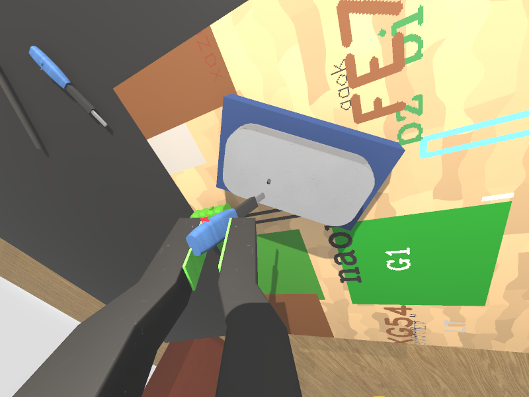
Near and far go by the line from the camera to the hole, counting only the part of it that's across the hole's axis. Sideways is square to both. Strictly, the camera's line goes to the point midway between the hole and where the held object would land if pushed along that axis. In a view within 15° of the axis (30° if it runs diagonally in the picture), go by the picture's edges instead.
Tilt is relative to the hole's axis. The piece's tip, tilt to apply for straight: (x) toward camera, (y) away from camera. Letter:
x

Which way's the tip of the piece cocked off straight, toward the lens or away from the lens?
Away

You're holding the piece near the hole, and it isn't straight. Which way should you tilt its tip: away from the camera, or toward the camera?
toward

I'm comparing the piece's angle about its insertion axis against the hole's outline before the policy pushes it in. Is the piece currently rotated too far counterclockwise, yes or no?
Yes.

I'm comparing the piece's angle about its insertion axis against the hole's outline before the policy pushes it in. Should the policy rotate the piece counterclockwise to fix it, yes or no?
No.

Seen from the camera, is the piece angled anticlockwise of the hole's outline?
Yes

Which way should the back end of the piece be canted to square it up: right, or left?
It should be canted right.

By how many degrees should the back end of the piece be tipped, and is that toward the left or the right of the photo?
14°, toward the right.

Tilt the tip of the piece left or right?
Left

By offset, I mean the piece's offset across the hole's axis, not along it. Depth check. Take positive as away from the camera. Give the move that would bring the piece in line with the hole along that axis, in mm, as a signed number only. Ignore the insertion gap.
-3.2

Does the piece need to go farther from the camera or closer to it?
Closer to the camera, by 3.2 mm.
